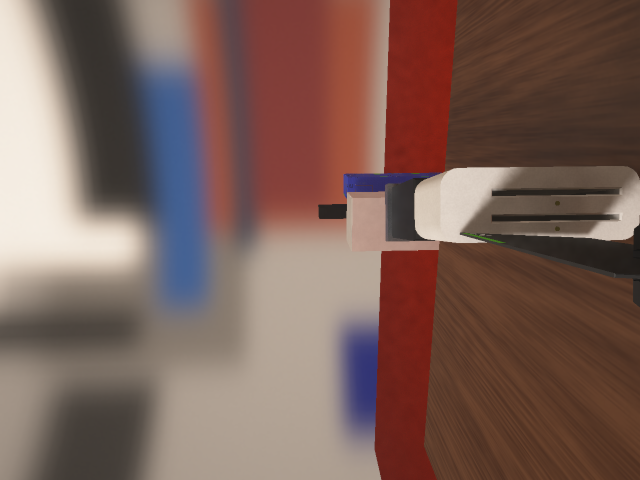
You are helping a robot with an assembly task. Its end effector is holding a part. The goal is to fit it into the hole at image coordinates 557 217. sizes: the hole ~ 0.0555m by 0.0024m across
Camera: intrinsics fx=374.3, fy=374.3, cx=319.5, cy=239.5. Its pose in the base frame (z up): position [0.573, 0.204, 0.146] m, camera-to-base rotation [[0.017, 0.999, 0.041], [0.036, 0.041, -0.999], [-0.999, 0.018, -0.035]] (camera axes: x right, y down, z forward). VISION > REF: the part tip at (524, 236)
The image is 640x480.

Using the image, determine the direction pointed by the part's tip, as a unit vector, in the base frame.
[-0.07, -1.00, -0.06]
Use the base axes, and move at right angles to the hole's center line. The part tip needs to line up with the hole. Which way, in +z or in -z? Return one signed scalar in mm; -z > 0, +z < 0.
15.1
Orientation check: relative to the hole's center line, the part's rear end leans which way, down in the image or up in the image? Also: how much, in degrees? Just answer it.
4 deg down
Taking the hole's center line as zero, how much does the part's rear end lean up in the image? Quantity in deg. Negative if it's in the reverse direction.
-4
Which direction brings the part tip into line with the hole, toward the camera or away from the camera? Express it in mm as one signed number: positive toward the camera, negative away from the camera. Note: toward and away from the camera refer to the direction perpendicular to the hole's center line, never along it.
-14.9
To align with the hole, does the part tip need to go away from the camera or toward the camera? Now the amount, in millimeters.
14.9 mm away
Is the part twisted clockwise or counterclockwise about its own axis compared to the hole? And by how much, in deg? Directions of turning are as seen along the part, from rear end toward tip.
3 deg clockwise
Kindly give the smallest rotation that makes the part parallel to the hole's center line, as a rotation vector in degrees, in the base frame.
[-3, 0, 4]
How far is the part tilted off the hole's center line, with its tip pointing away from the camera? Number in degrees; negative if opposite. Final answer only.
3
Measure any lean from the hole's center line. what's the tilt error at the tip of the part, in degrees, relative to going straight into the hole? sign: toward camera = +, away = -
-3°
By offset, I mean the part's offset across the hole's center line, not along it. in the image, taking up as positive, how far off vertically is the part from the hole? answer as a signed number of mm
-7.9 mm
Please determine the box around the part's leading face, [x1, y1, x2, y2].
[462, 232, 586, 239]
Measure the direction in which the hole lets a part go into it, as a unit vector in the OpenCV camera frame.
[-0.04, -0.04, 1.00]
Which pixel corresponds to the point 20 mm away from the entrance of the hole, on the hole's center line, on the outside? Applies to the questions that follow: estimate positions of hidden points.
(593, 216)
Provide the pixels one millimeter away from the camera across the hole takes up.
2.3
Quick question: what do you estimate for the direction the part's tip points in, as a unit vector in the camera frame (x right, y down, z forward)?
[0.02, -0.11, 0.99]
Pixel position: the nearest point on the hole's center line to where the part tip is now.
(559, 217)
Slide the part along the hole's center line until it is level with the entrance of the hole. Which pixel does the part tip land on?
(522, 236)
